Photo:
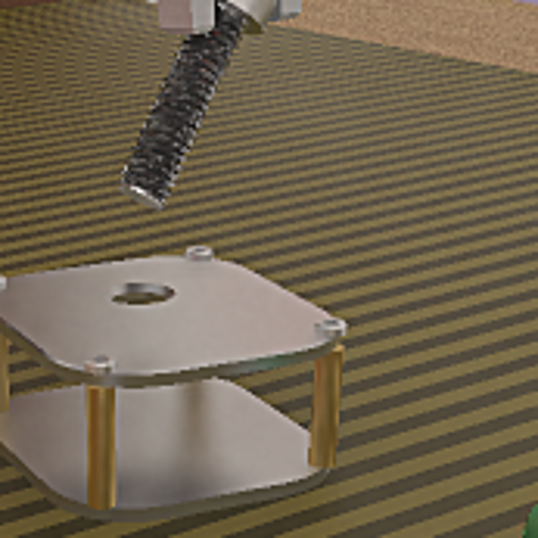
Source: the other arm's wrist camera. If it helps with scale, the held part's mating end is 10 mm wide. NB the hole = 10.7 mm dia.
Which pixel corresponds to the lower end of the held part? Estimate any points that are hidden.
(139, 198)
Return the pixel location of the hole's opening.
(139, 293)
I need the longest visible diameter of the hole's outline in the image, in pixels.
57
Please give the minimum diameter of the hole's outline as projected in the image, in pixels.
17
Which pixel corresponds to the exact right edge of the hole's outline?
(167, 293)
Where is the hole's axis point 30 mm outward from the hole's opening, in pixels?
(140, 123)
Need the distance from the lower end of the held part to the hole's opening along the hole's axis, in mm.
17.5
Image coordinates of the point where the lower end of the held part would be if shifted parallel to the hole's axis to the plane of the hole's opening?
(138, 295)
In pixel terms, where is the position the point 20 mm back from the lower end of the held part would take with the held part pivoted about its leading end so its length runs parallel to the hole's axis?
(140, 78)
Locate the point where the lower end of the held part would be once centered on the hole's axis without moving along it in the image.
(139, 196)
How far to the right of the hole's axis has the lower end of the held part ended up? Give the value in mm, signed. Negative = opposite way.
-0.1
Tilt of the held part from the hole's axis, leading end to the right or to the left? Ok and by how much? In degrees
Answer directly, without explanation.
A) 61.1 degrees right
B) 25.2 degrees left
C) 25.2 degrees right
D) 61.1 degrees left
B
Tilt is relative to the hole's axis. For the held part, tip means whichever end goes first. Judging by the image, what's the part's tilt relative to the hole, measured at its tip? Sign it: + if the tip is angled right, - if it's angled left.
-25.2°
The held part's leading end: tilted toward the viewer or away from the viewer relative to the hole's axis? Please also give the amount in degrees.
23.4 degrees toward
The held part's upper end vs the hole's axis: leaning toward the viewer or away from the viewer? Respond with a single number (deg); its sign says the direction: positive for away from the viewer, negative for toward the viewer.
+23.4
